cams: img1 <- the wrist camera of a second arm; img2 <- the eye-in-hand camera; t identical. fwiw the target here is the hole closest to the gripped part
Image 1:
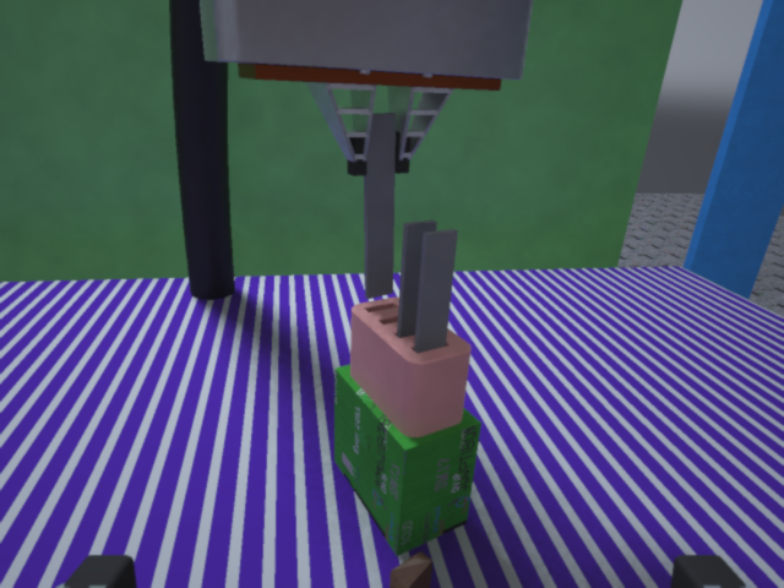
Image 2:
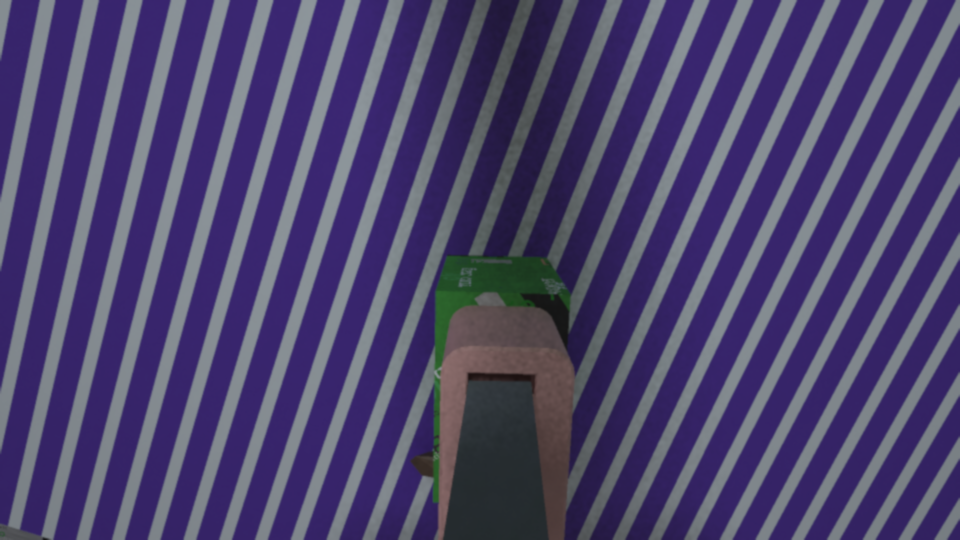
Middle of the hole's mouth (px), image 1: [381, 307]
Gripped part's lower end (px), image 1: [379, 295]
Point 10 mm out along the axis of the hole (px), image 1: [382, 291]
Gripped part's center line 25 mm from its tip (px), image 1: [379, 254]
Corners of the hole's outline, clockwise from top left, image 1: [364, 308], [393, 302], [398, 306], [369, 312]
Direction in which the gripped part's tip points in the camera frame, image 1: [-0.01, 0.91, 0.42]
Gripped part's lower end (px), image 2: [499, 387]
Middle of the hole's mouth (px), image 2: [501, 384]
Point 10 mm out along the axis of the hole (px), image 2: [502, 399]
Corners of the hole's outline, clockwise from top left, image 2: [467, 373], [535, 375], [534, 394], [467, 393]
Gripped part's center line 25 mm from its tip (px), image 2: [498, 431]
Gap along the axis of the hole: 6.8 mm
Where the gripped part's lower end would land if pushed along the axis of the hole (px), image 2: [498, 377]
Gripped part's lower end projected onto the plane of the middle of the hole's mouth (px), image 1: [378, 306]
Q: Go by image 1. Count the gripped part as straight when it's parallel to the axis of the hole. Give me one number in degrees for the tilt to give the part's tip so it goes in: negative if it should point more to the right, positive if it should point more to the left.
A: +2°
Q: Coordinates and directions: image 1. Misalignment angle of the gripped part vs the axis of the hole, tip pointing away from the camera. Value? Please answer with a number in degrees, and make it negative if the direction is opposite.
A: 1
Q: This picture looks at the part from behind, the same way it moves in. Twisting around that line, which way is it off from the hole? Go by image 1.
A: Counterclockwise.
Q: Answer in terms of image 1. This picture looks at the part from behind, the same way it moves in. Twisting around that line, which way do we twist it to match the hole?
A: Clockwise.
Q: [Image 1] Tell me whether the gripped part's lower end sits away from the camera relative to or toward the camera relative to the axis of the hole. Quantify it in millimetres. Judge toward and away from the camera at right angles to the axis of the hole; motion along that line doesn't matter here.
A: 1.4 mm away
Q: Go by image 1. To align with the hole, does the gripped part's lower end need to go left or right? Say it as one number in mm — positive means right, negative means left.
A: 1.6
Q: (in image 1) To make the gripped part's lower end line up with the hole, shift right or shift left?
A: Right
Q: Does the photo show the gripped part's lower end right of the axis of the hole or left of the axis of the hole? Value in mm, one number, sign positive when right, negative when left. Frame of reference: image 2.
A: -0.5
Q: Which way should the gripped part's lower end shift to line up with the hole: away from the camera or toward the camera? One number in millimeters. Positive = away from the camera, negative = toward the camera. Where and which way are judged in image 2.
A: 2.1
